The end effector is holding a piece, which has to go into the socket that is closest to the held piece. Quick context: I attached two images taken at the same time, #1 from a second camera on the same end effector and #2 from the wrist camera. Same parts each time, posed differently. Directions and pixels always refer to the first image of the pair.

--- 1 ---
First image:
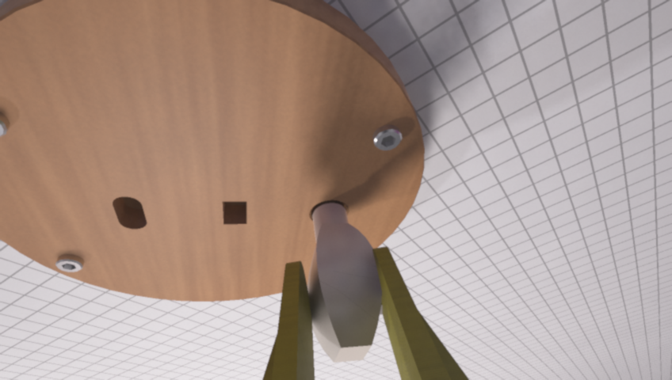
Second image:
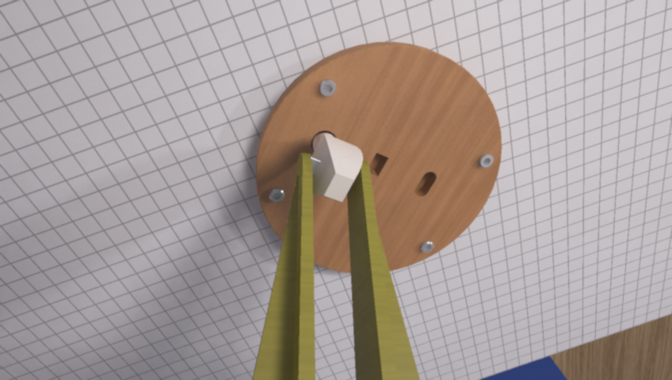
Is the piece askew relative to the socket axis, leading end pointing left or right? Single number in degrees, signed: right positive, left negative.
0.0
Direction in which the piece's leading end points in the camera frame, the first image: [-0.14, -0.75, 0.64]
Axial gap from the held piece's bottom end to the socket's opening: 0.1 mm

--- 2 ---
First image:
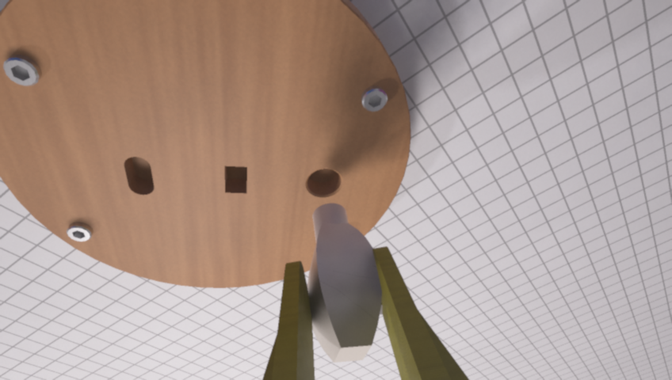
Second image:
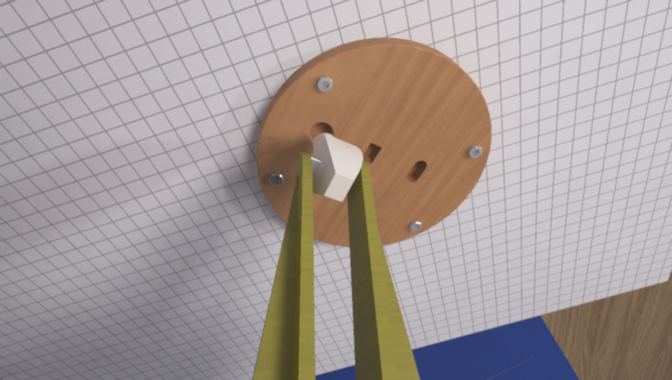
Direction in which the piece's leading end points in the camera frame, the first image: [-0.14, -0.75, 0.64]
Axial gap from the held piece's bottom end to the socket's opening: 10.7 mm

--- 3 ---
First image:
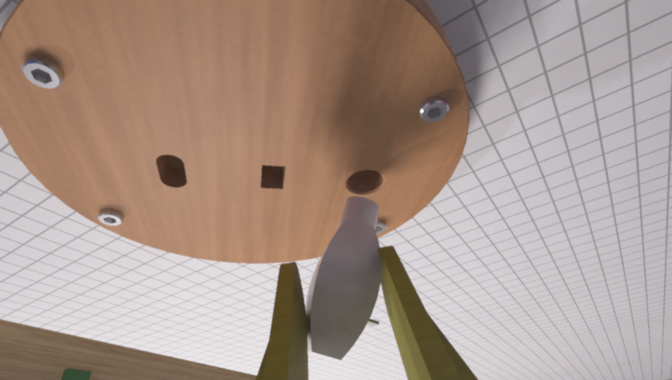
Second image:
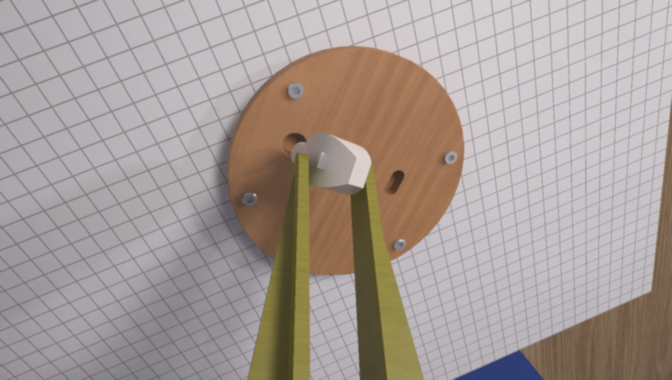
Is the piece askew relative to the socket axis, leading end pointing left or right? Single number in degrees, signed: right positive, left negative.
20.6
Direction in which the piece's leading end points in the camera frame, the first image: [0.26, -0.89, 0.38]
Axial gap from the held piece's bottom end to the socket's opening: 7.2 mm
